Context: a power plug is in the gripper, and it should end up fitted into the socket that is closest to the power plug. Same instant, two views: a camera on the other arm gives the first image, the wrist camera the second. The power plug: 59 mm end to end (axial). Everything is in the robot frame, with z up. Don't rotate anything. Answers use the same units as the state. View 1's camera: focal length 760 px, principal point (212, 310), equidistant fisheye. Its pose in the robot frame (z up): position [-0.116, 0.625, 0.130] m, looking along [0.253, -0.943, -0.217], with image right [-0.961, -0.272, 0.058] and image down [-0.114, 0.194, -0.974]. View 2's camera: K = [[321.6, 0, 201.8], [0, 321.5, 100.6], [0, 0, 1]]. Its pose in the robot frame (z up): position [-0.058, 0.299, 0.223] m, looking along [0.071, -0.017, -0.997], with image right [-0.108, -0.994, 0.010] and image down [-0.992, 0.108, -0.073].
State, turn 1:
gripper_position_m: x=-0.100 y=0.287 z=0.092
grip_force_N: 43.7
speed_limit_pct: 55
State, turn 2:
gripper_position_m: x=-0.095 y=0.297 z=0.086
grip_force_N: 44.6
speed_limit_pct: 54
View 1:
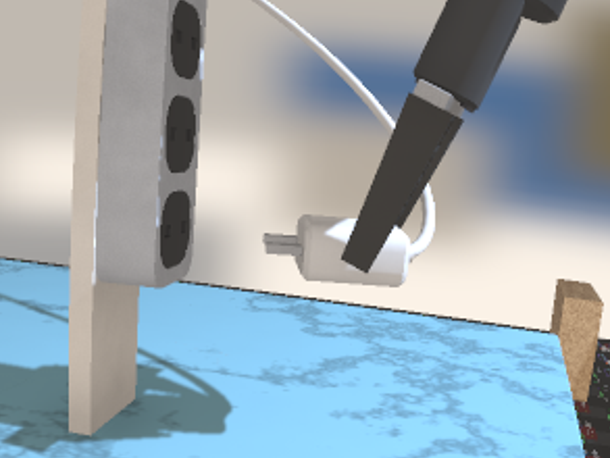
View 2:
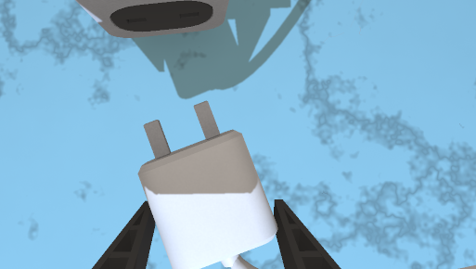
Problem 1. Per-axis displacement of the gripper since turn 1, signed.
x=0.005 y=0.010 z=-0.006
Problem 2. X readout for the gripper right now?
-0.095 m
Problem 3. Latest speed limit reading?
54%
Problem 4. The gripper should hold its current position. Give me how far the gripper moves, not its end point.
x=0.000 y=0.000 z=0.000
